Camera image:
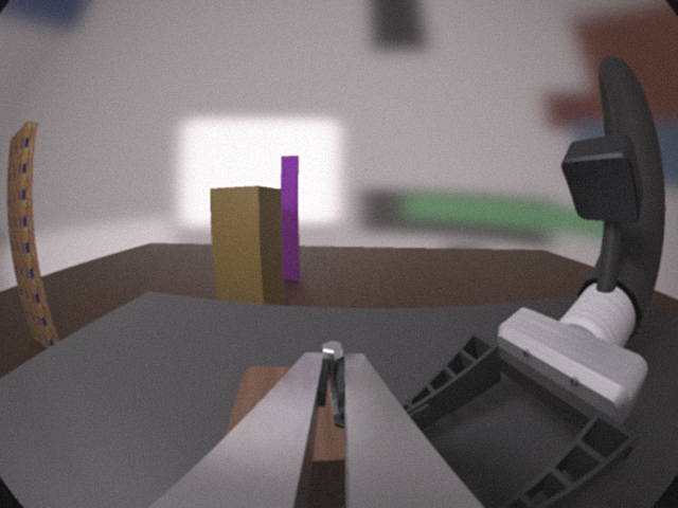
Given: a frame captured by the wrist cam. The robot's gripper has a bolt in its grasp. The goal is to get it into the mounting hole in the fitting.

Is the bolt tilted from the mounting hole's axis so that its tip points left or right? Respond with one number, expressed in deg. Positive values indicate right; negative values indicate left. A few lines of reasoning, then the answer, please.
Tip at (337,411)
30 mm back along its center line: (332,349)
If it were straight, that would be at (338,349)
The difference has a component of 5.9 px left
At about 3.12 px/mm, that's 5.9 / 3.12 = 1.9 mm
Its rear end leans asin(1.9 / 30) = 4° that way, so its tip points right
=> 4
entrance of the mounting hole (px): (346,416)
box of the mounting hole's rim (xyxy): [340, 412, 352, 420]
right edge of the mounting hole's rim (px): (352,416)
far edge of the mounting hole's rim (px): (346,412)
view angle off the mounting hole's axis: 41°
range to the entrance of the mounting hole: 10.6 cm
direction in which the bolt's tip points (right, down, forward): [0.05, 0.98, 0.17]
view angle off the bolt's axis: 43°
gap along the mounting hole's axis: 3.1 mm
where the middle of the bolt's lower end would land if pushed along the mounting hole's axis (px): (337,416)
